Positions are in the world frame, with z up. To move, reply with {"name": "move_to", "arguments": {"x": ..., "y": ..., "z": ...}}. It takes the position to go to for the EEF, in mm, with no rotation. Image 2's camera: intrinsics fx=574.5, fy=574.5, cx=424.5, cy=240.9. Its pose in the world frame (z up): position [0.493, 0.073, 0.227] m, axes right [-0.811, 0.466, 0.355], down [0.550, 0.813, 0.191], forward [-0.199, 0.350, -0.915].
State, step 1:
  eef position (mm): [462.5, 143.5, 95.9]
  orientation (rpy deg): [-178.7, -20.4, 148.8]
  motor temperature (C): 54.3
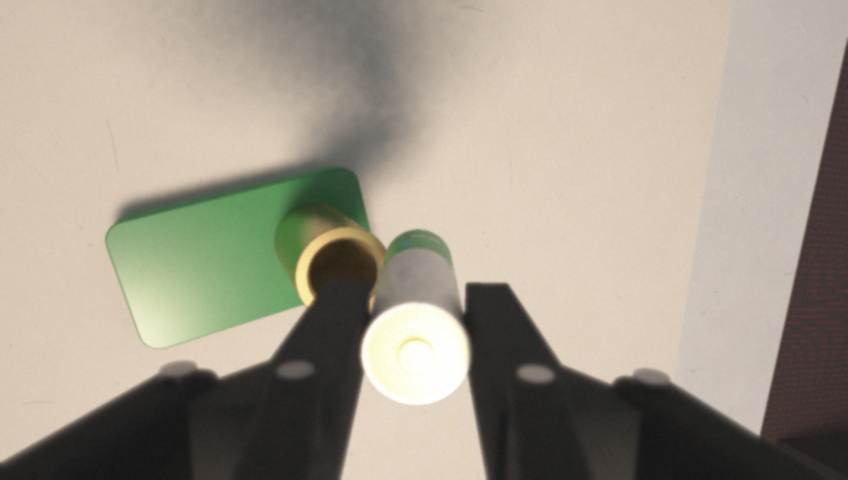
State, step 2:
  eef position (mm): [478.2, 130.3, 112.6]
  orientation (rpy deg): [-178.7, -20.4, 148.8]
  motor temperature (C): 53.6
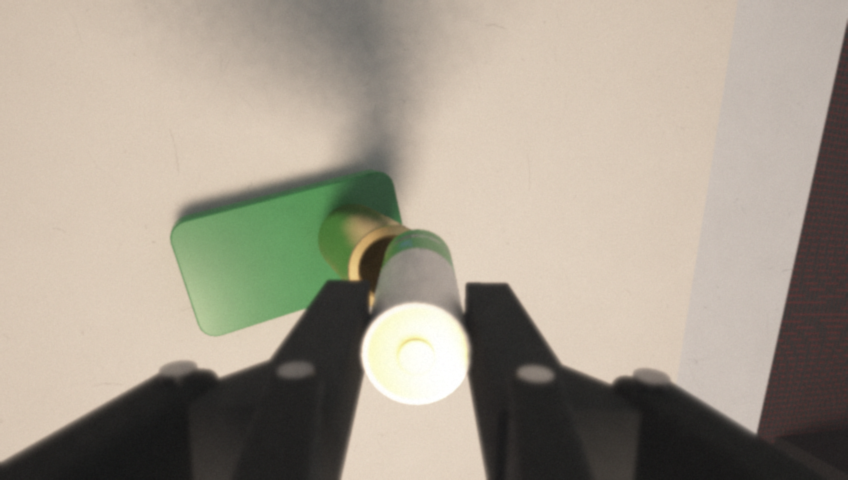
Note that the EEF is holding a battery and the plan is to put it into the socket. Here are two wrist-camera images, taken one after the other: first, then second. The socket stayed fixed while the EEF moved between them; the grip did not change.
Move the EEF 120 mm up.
{"name": "move_to", "arguments": {"x": 478.2, "y": 130.3, "z": 232.6}}

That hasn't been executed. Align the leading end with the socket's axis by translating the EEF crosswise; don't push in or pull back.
{"name": "move_to", "arguments": {"x": 483.0, "y": 136.8, "z": 112.6}}
